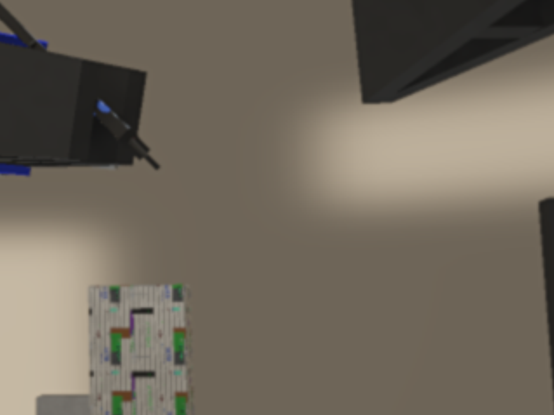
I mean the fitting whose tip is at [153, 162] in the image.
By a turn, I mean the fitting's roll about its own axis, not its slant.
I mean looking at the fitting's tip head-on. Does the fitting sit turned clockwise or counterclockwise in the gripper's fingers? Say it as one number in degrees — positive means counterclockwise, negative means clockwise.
-29.2
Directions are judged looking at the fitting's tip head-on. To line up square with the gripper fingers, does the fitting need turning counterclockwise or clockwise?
Counterclockwise
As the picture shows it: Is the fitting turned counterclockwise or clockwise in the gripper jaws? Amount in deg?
Clockwise, 29.2°
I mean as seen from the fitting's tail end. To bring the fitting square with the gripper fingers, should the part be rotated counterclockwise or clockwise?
Clockwise
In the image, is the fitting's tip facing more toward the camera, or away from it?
Toward
